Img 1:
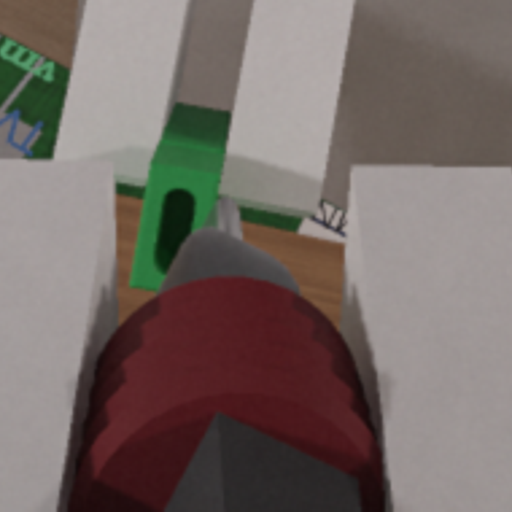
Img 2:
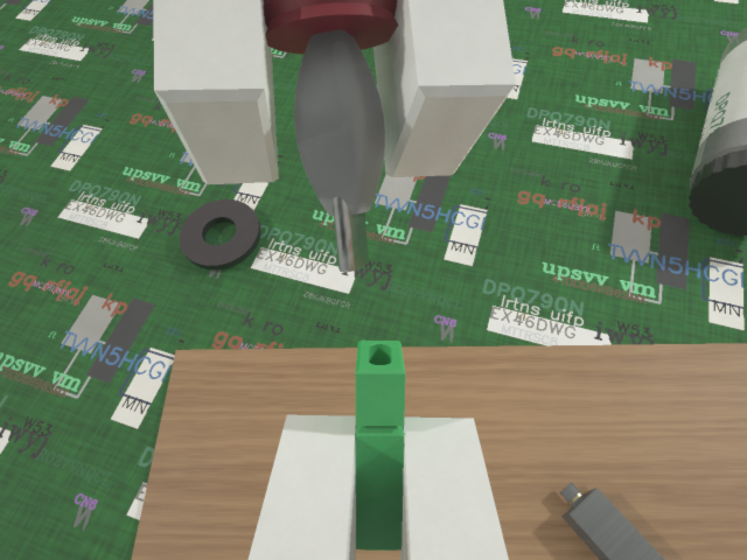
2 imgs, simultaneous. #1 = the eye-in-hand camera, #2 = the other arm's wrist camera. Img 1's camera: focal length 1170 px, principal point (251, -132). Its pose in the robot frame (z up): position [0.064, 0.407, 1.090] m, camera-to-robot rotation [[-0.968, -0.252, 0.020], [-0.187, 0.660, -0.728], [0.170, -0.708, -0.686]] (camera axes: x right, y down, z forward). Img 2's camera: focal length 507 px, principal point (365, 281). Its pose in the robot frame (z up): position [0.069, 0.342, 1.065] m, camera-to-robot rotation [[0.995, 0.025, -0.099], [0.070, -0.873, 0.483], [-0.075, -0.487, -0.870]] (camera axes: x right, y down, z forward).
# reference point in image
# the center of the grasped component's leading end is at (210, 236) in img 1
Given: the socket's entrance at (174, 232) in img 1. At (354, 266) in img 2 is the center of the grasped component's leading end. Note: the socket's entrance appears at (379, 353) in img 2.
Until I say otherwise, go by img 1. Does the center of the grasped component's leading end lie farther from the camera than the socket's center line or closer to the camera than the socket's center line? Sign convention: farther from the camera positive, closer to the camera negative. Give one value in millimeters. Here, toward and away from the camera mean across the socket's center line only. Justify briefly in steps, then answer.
Img 1: tip at (210, 236), socket at (174, 232)
Img 2: tip at (354, 266), socket at (379, 353)
Let g be the gap along the axis, d the offset away from img 1's camera, and s the offset to the right in img 1
s ≈ 2.5 mm
In img 1 it looks -0.4 mm out along the axis: 0.31 g + 0.95 d - 0.04 s = -0.4
In img 2 it looks 8.9 mm out along the axis: 0.93 g + 0.37 d + 0.02 s = 8.9
Solving: g = 11.1 mm, d = -3.9 mm
Answer: -3.9
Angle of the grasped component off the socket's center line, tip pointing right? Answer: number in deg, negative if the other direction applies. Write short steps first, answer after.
Tip at (210, 236)
20 mm back along its center line: (221, 390)
If it were straight, that would be at (187, 368)
The difference has a component of 38.7 px right
At about 20.86 px/mm, that's 38.7 / 20.86 = 1.9 mm
Its tail end leans asin(1.9 / 20) = 5° that way, so its tip points left
Answer: -5
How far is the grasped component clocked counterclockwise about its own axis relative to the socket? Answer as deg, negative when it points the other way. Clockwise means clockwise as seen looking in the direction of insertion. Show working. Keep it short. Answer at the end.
Across its tip, its midline runs from (198, 230) to (222, 242)
Matched to the socket, that would run from (197, 234) to (223, 238)
So it's rolled about 18° clockwise
Answer: -18
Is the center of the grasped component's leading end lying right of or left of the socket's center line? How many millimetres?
Right, 2.5 mm
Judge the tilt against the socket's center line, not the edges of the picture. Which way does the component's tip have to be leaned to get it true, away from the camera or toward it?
Away
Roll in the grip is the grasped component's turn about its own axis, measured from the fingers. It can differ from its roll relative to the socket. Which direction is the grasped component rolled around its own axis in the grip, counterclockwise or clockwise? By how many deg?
Clockwise, 27°
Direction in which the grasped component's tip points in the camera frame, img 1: [-0.06, -0.06, 1.00]
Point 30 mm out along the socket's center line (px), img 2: (381, 79)
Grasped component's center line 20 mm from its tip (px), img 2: (335, 62)
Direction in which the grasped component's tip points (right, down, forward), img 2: [0.09, 0.98, 0.20]
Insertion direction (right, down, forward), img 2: [0.00, 0.97, 0.24]
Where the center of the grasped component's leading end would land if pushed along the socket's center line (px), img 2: (355, 366)
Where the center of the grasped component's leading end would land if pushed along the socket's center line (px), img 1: (219, 189)
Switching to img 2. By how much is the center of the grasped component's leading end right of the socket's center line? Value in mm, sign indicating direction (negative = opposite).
-2.8
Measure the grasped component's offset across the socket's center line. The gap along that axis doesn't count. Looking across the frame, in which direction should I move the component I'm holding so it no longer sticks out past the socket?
To the right.
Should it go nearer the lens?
No
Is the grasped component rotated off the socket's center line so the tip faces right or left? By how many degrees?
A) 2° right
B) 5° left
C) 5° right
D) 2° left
C
